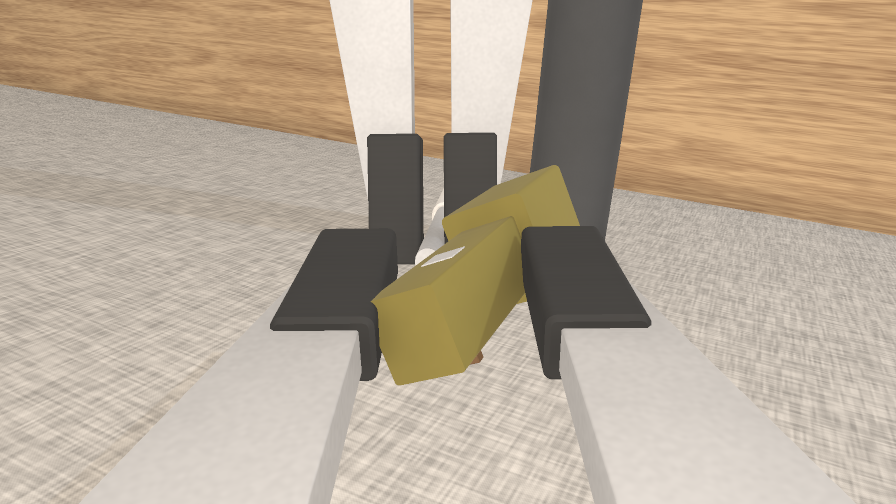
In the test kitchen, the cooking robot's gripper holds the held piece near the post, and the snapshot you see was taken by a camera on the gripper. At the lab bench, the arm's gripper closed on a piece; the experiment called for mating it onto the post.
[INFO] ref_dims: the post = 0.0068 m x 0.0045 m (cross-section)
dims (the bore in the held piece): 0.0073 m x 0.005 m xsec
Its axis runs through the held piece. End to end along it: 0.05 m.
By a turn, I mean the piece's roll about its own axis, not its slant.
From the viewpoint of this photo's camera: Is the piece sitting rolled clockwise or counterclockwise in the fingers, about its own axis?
Counterclockwise

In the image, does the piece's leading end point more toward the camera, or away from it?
Away

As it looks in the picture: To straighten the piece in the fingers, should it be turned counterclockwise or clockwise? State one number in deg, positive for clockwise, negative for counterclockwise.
22

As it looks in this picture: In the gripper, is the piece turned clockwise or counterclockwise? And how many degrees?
22 degrees counterclockwise
